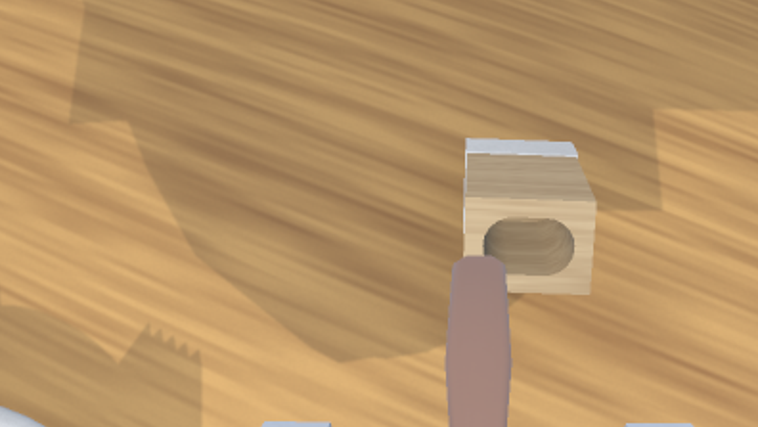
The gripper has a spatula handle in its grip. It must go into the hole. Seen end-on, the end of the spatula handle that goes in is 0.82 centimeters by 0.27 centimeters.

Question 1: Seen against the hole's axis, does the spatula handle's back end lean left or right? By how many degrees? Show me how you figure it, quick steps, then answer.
Leading end at (479, 260)
50 mm back along its center line: (478, 407)
If it were straight, that would be at (480, 396)
The difference has a component of 3.8 px left
At about 8.96 px/mm, that's 3.8 / 8.96 = 0.4 mm
Its back end leans asin(0.4 / 50) = 0° that way
Final answer: 0°

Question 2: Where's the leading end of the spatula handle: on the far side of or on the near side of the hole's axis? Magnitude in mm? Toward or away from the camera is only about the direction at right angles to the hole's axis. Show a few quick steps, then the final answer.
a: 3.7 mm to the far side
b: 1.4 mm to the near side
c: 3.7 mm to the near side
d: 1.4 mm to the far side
Leading end at (479, 260), hole at (528, 246)
Gap along the axis ≈ 16.9 mm
Pushed straight in, it lands at (478, 230)
Its miss has a component of 20.8 px to the near side
Scale that way ≈ 5.57 px/mm
Offset = 20.8 / 5.57 = 3.7 mm
Final answer: c

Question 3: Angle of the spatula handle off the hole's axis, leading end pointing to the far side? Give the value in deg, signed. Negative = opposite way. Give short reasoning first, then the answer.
Leading end at (479, 260)
50 mm back along its center line: (478, 407)
If it were straight, that would be at (480, 396)
The difference has a component of 10.1 px to the far side
At about 8.11 px/mm, that's 10.1 / 8.11 = 1.2 mm
Its back end leans asin(1.2 / 50) = 1° that way, so its leading end points to the near side
Final answer: -1

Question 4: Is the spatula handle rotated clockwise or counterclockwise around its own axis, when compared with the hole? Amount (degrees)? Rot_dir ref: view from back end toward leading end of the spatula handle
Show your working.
Across its leading end, its midline runs from (463, 260) to (494, 260)
Matched to the hole, that would run from (463, 259) to (494, 260)
So it's rolled about 2° counterclockwise
Final answer: Counterclockwise, 2°
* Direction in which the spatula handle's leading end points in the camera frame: [-0.03, -0.40, 0.92]
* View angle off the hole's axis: 17°
